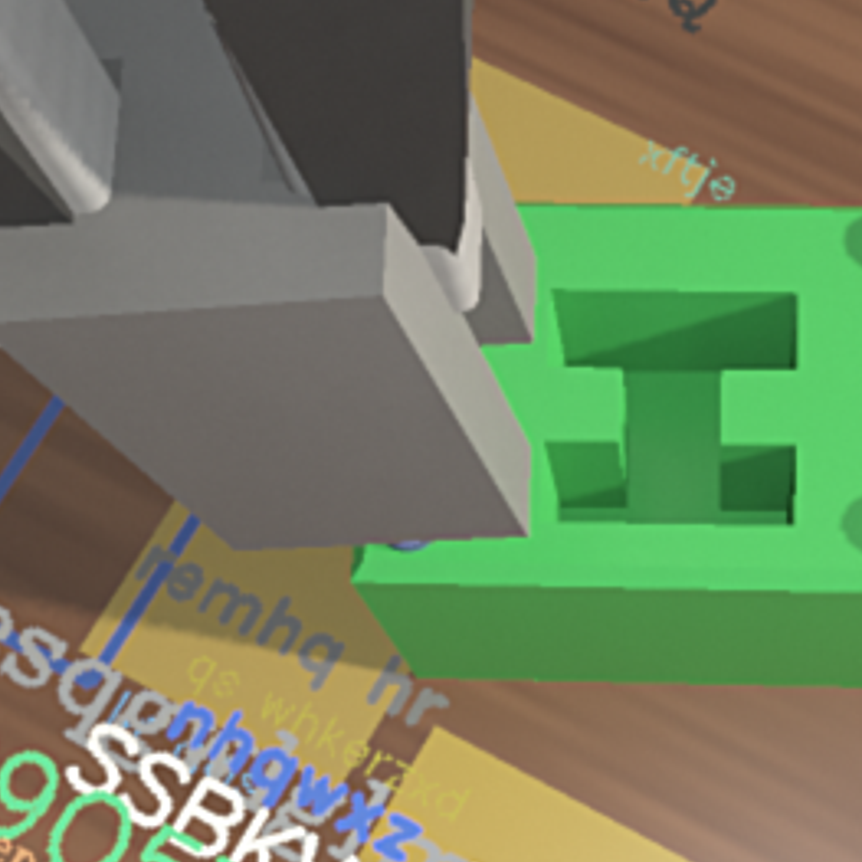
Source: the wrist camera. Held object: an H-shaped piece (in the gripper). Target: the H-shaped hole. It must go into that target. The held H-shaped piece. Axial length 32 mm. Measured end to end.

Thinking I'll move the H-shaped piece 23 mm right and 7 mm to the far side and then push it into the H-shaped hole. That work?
Not yet. Tilt the H-shaped piece's upper end 6° right, pivoting on its bottom. Then make that move, and push it straight in.

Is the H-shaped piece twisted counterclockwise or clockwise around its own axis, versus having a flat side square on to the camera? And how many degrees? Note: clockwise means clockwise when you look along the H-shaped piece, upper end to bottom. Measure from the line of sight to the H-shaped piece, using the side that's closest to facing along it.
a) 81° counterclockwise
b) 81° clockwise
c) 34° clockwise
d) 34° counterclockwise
c

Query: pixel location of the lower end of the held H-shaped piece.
(386,403)

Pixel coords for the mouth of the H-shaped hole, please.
(670,405)

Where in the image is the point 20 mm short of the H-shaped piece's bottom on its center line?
(281,250)

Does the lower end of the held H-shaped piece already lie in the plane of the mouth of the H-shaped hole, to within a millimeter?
no

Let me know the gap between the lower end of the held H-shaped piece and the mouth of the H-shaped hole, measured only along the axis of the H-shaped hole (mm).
24

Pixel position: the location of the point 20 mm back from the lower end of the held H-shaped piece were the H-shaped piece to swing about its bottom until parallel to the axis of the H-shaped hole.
(316,250)

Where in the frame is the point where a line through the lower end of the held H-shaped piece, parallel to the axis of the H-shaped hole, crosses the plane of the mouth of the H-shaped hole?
(444,527)
